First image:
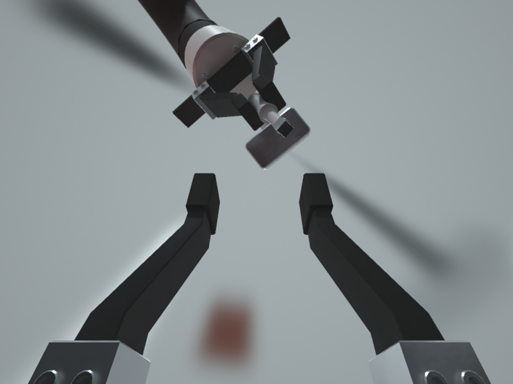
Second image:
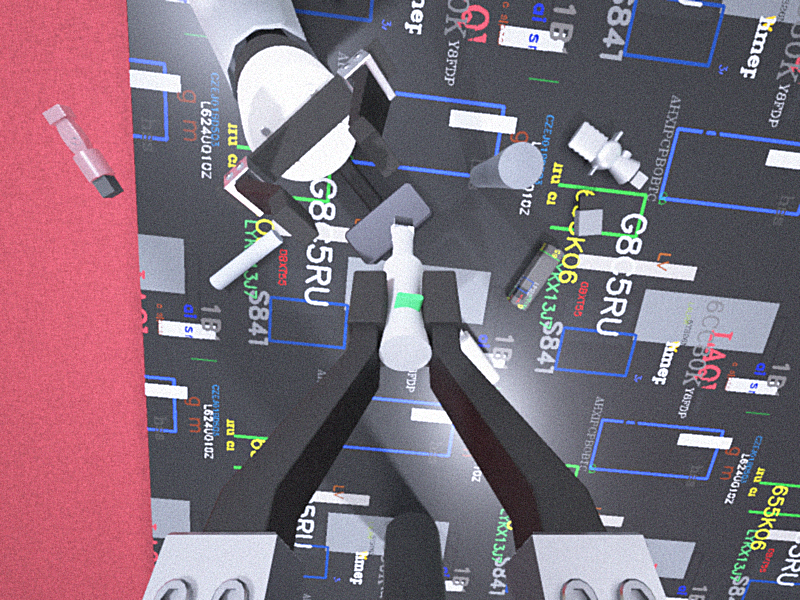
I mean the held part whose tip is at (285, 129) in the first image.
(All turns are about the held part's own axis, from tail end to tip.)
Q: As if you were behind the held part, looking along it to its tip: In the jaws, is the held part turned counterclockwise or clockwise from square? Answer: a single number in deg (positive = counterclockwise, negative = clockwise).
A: -11.0
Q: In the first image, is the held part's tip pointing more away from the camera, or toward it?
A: toward
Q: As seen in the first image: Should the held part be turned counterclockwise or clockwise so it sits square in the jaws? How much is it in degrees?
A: clockwise, 11.0°
